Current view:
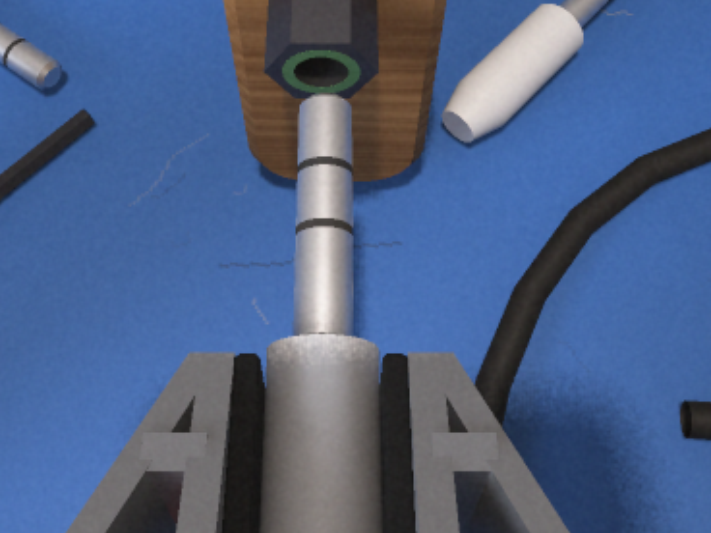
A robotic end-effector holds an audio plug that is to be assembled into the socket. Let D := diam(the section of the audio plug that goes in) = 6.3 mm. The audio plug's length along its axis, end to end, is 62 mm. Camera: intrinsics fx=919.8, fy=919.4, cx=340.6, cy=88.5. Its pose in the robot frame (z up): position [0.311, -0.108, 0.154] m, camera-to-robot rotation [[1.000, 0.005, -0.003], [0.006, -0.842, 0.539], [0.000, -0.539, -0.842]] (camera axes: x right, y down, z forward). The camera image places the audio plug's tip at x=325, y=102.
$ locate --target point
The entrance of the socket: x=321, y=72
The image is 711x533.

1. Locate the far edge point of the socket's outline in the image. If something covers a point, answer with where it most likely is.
x=321, y=87

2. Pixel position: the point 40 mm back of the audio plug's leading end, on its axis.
x=321, y=452

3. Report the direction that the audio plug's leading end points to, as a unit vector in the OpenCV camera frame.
[0.00, -0.85, 0.52]

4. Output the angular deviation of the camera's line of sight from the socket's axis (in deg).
56.4°

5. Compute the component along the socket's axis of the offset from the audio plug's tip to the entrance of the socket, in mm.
4.4 mm

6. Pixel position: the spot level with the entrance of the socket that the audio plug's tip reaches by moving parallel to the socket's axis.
x=326, y=71

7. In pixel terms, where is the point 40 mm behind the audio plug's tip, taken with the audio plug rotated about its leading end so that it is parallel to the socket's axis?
x=319, y=451

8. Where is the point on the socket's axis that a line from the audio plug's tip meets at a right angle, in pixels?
x=320, y=102

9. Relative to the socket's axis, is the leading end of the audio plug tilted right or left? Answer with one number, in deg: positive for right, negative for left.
-0.4

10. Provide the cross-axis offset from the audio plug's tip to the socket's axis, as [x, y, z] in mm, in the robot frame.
[-0.6, 0.0, -0.1]

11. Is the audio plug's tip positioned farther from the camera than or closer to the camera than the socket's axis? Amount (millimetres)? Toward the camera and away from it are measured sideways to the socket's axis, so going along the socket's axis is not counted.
Closer, 0.2 mm

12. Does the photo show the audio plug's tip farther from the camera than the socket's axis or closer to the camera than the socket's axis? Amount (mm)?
Closer, 0.2 mm

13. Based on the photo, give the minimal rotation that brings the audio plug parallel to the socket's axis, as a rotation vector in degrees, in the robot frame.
[-1, 0, 0]

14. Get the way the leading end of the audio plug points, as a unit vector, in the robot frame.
[-0.01, 1.00, 0.02]

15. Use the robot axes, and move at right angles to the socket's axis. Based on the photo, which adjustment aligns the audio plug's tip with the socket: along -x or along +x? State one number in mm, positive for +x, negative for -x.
-0.6
